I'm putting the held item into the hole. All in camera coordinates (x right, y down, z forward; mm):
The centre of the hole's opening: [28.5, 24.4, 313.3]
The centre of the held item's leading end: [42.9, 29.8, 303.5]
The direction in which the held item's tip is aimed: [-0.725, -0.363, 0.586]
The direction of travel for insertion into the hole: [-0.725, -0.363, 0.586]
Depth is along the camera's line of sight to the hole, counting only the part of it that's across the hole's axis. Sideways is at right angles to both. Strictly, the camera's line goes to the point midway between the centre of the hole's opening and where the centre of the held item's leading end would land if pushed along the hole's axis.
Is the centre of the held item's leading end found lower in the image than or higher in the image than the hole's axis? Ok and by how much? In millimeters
Higher, 2 mm
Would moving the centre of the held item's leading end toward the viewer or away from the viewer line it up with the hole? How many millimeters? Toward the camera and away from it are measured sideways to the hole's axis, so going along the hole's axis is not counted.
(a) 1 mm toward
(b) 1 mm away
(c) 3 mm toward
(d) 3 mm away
a
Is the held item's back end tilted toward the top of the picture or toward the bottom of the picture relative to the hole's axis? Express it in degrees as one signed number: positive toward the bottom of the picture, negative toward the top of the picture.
0
